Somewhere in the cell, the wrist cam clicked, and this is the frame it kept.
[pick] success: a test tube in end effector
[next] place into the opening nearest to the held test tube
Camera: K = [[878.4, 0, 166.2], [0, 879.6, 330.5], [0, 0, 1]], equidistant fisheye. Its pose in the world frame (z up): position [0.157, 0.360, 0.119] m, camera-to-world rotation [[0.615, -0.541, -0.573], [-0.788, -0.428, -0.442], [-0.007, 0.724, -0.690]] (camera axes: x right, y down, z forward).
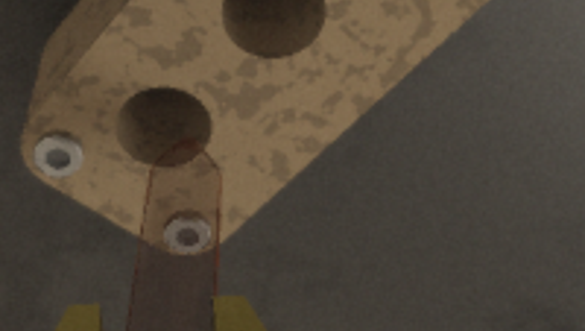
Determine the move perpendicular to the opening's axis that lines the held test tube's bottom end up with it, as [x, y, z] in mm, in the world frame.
[-1.5, 2.9, 0.0]

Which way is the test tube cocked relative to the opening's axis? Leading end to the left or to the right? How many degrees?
4 deg right

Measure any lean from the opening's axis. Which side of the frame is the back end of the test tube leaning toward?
Left

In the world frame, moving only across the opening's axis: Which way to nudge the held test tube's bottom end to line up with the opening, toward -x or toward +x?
-x

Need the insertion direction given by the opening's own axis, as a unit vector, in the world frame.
[0.00, 0.00, -1.00]

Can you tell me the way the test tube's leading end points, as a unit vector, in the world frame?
[0.04, -0.05, -1.00]

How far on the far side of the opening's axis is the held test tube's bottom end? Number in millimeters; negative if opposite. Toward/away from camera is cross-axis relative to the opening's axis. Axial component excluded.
1

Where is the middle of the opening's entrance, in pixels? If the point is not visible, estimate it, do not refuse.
(163, 128)

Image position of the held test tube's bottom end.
(188, 142)

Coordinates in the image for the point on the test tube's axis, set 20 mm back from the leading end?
(179, 245)

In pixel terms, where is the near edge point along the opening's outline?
(163, 86)

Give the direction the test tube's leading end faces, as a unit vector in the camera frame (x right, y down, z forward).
[0.07, -0.72, 0.69]

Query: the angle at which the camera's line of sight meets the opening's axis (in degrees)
33

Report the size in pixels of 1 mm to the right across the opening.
7.8

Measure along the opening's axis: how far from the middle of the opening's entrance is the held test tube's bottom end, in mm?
2 mm

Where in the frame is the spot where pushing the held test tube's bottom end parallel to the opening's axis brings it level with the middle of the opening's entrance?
(188, 132)
